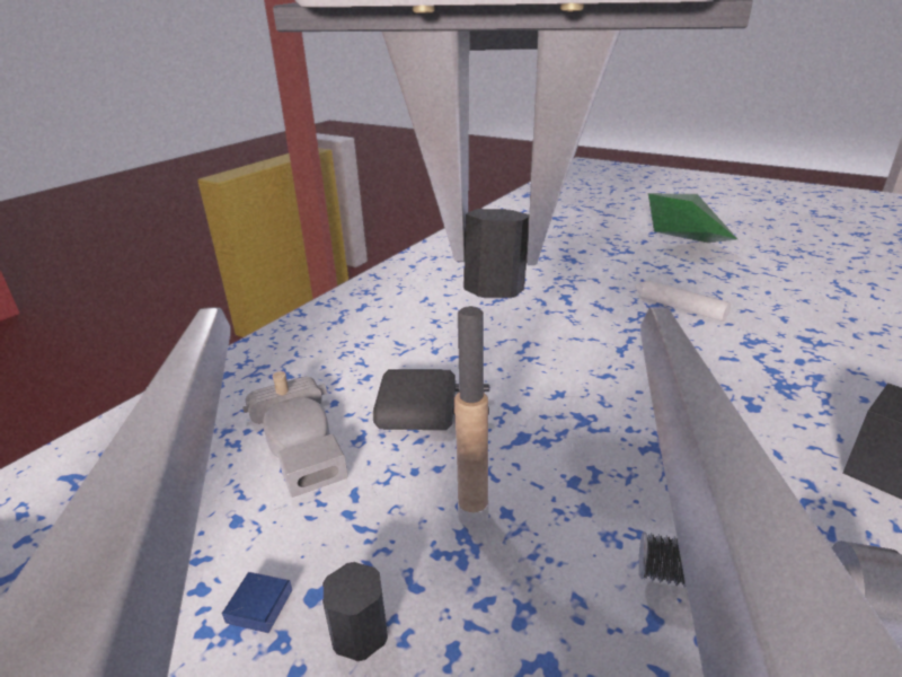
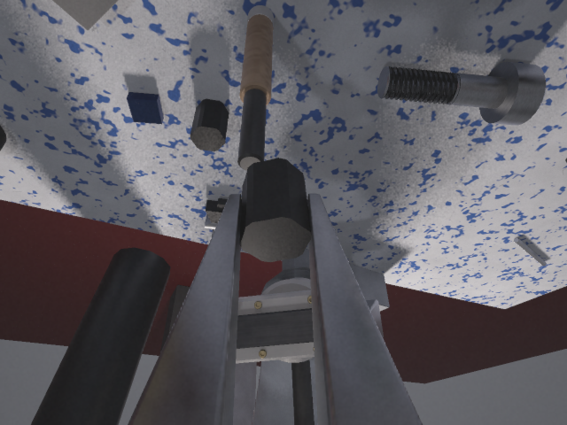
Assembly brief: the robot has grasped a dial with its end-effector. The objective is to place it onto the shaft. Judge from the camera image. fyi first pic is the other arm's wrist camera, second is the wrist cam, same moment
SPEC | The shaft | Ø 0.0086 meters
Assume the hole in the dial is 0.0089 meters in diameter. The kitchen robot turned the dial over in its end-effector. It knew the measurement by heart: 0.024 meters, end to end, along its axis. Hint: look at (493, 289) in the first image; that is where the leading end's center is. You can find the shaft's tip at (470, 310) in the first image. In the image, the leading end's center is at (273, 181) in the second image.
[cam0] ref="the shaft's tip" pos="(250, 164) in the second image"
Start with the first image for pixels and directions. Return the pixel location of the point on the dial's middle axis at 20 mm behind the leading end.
(497, 226)

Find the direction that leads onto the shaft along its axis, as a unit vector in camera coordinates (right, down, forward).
[0.03, 0.86, 0.50]

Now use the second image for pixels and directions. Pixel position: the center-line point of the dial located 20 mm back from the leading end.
(275, 230)

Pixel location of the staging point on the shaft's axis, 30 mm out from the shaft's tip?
(245, 244)

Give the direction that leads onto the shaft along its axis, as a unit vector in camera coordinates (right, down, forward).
[0.00, -0.82, 0.58]

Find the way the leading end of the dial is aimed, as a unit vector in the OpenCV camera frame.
[-0.04, -0.73, 0.68]

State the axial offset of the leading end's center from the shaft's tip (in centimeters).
0.77 cm

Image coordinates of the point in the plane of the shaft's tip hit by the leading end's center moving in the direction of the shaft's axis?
(273, 163)

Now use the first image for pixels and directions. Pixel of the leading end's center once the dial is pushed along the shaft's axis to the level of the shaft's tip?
(493, 311)

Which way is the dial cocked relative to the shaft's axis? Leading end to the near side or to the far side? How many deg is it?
Near side, 7°

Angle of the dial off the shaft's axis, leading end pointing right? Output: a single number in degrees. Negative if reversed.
-3

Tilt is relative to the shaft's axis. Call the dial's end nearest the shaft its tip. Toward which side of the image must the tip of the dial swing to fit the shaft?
Right
